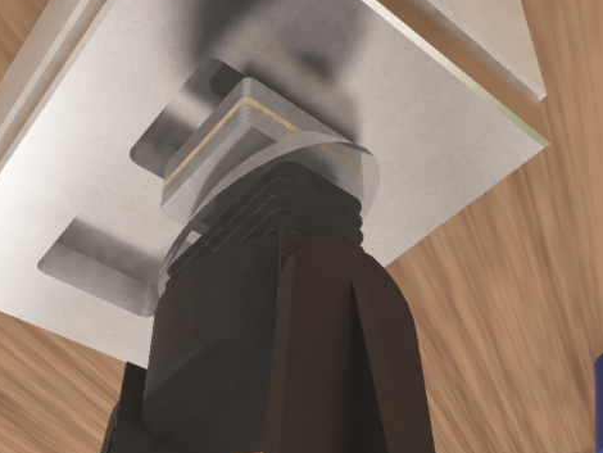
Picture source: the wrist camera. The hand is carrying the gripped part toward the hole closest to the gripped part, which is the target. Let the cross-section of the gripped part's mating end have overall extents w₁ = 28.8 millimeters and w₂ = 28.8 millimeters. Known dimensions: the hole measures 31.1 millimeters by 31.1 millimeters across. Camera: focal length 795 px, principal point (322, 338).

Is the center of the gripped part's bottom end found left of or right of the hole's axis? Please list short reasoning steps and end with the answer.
Tip at (263, 154), hole at (231, 149)
Gap along the axis ≈ 0.8 mm
Pushed straight in, it lands at (263, 152)
Its miss has a component of 31.9 px right
Scale that way ≈ 5.02 px/mm
Offset = 31.9 / 5.02 = 6.4 mm
Final answer: Right

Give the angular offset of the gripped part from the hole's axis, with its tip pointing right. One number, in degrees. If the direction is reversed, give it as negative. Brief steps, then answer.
Tip at (263, 154)
50 mm back along its center line: (255, 365)
If it were straight, that would be at (251, 359)
The difference has a component of 4.0 px right
At about 6.13 px/mm, that's 4.0 / 6.13 = 0.7 mm
Its back end leans asin(0.7 / 50) = 1° that way, so its tip points left
Final answer: -1

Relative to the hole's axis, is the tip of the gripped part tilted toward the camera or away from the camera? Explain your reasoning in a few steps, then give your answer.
If it were straight, the gripped part would be seen about 41° from end-on
It's seen about 42° from end-on
Its back end leans 42 - 41 = 1° away from the camera, so its tip points toward the camera
Final answer: Toward

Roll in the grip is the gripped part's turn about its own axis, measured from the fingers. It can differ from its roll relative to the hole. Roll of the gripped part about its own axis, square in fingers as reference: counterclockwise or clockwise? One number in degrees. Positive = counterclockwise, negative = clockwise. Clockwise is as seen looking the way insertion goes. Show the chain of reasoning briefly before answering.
Across its tip, its midline runs from (205, 120) to (315, 186)
Square in the fingers, that would run from (205, 120) to (315, 186)
So it's rolled about 0°
Final answer: 0

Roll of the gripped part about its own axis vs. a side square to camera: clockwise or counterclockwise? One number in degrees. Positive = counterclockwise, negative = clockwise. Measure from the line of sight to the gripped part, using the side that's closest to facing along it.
-35

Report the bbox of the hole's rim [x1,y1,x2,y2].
[123, 52, 341, 227]

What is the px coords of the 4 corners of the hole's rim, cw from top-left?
(209, 52), (341, 141), (249, 227), (123, 157)

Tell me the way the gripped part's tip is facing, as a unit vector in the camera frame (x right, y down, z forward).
[-0.01, -0.82, 0.57]

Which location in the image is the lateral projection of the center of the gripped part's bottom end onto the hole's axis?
(231, 151)

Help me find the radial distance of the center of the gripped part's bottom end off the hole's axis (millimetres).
6.4 mm
